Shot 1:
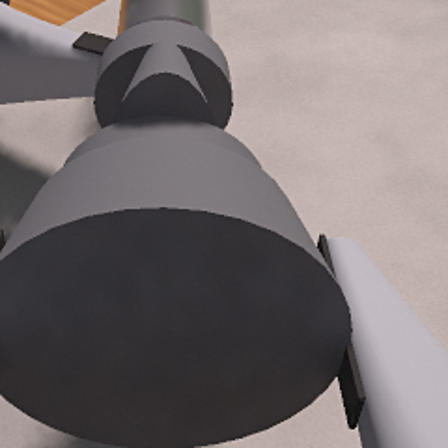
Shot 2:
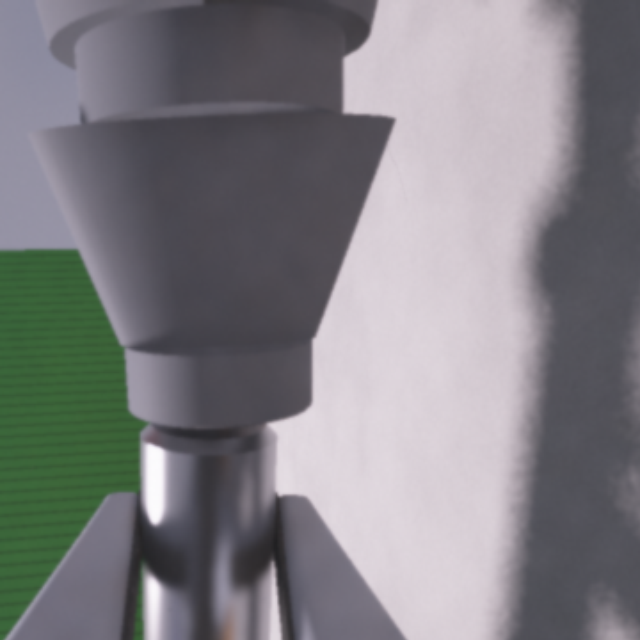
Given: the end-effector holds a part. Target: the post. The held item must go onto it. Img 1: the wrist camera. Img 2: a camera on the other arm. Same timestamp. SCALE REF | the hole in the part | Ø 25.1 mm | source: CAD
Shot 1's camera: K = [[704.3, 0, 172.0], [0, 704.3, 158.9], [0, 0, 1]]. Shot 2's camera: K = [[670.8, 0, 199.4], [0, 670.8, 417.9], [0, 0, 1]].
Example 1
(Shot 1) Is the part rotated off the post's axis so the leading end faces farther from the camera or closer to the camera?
farther
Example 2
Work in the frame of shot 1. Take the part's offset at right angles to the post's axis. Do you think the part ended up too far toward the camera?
No
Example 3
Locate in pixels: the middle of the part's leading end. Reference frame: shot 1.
(163, 79)
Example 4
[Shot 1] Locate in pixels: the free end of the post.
(164, 64)
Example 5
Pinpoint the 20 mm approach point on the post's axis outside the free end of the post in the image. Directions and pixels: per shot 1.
(163, 114)
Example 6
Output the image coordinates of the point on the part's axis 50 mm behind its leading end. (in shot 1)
(162, 222)
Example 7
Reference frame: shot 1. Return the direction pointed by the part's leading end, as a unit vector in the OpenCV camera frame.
[0.00, -0.62, 0.79]
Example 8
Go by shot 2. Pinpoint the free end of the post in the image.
(209, 422)
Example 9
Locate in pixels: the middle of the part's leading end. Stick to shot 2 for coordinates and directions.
(220, 403)
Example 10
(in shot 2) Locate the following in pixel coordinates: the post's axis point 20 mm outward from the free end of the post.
(210, 308)
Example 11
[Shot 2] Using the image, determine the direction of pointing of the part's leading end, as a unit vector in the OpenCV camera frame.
[0.04, 0.97, 0.26]
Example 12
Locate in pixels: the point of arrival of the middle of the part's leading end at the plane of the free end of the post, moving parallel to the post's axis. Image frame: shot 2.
(220, 423)
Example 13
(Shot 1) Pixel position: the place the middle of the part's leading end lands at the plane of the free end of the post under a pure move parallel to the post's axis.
(163, 71)
